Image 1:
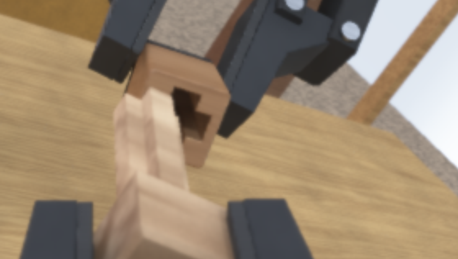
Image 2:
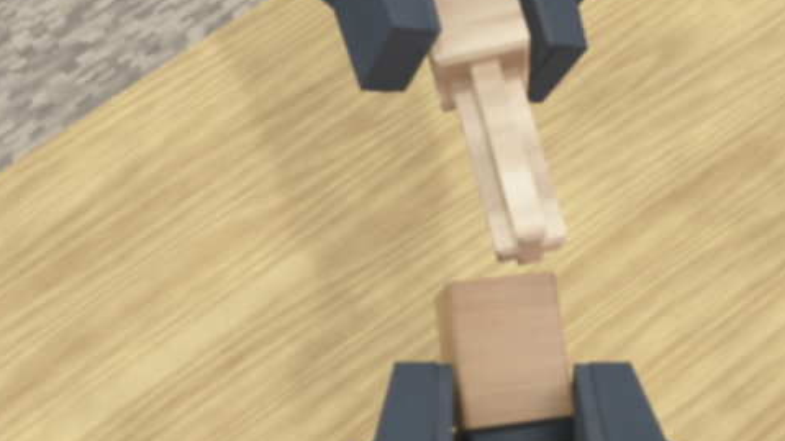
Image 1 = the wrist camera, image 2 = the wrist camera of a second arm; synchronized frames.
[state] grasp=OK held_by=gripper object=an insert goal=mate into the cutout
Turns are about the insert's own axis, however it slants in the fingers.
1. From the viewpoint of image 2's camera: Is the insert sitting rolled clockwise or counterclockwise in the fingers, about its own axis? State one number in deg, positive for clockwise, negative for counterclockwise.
-28

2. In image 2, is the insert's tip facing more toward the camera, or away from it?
Toward

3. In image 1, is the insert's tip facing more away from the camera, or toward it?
Away
